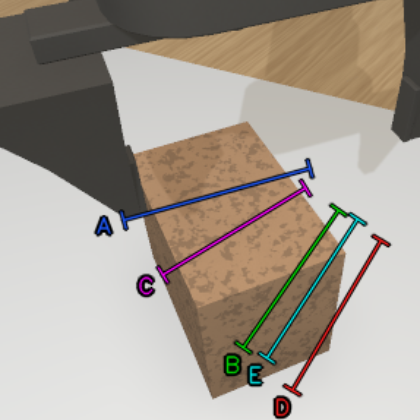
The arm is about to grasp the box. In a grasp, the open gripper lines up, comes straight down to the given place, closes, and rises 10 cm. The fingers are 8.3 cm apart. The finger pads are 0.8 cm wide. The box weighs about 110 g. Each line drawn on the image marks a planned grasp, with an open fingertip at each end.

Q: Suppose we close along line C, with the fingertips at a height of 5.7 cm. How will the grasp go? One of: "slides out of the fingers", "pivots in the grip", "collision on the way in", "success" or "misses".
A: success
